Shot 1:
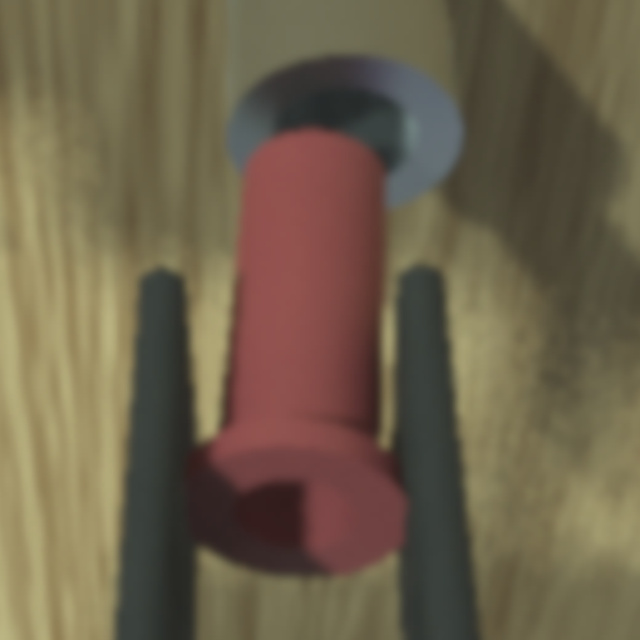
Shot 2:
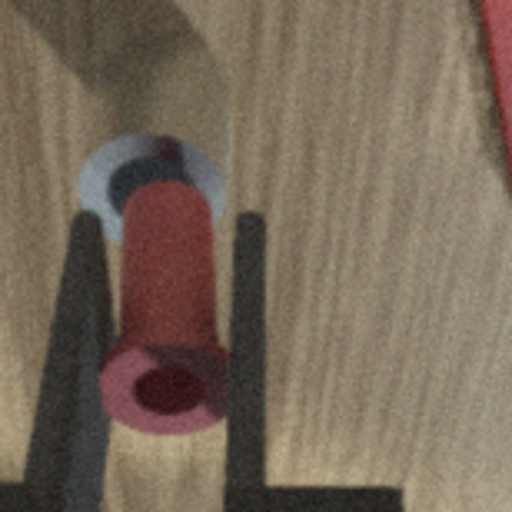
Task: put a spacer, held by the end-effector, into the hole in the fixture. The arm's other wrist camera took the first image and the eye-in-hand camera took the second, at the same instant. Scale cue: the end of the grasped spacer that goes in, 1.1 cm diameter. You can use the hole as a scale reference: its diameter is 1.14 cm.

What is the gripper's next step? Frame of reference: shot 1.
Swing the spacer's tail end 4° right, pivoting on its leading end. Shift the spacer 2 mm right. Then push it straight in.
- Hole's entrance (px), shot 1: (344, 138)
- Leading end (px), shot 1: (315, 181)
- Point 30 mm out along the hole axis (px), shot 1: (360, 485)
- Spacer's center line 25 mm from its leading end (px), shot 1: (297, 472)
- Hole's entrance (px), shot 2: (151, 193)
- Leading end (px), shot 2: (167, 216)
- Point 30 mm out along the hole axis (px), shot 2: (129, 371)
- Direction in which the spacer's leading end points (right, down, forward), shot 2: [-0.07, -0.63, 0.78]
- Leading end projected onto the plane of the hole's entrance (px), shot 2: (170, 193)
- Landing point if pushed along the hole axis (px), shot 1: (314, 138)
